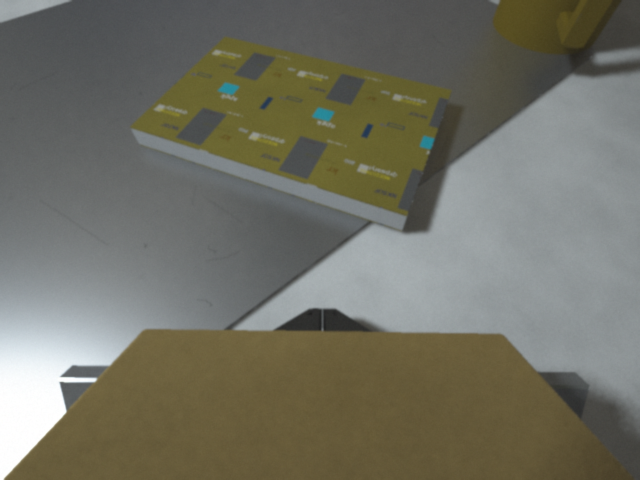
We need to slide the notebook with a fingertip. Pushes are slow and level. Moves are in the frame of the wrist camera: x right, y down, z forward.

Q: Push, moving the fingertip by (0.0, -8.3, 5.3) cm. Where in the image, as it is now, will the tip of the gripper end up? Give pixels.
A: (321, 138)

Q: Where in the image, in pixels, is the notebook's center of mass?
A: (298, 117)

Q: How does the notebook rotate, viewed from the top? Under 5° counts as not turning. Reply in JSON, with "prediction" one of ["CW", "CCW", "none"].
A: {"prediction": "CCW"}

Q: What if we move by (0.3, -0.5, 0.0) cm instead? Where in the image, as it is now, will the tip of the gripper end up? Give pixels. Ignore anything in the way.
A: (331, 304)

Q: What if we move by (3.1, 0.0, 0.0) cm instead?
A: (405, 317)
